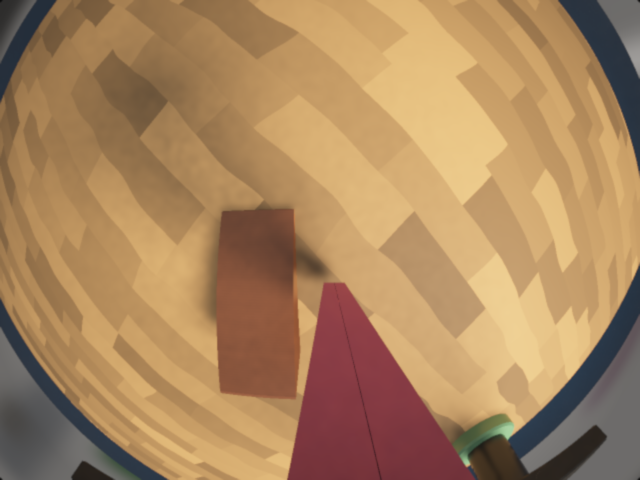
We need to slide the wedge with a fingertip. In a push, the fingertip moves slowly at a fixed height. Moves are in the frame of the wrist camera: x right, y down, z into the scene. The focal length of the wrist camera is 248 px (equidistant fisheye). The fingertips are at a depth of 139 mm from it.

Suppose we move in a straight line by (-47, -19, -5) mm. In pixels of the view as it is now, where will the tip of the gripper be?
(249, 254)

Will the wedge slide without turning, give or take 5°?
No.

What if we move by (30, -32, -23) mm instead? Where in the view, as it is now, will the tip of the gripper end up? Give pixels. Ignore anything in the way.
(398, 231)
